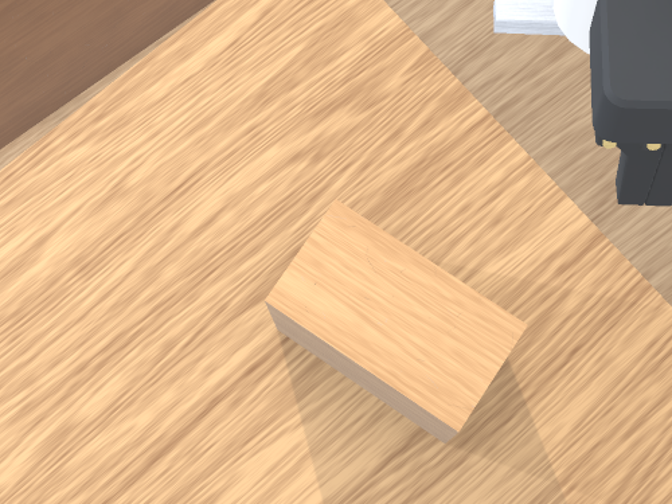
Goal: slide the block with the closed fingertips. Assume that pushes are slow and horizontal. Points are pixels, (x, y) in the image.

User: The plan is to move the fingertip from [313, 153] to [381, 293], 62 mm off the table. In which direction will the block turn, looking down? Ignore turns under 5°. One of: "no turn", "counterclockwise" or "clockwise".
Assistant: no turn
